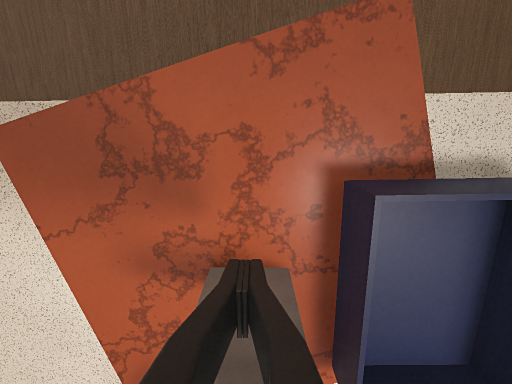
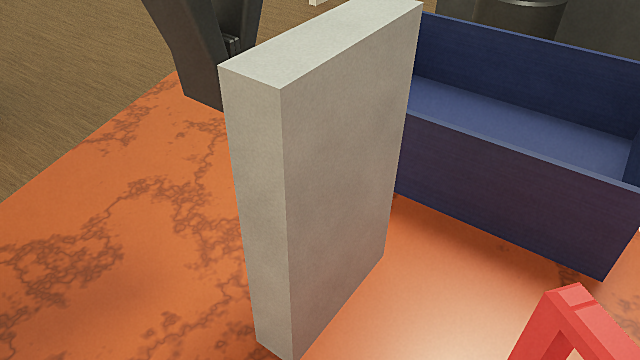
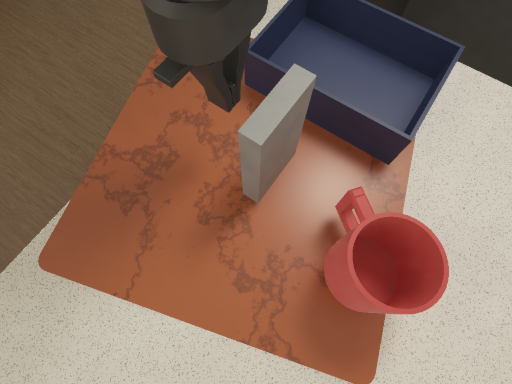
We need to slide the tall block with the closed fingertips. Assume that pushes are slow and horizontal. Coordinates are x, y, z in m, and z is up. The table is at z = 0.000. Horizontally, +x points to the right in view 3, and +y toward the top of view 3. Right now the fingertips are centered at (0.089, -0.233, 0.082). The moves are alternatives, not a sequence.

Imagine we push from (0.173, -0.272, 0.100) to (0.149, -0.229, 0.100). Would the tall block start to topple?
Yes

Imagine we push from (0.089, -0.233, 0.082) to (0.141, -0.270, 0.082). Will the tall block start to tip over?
Yes
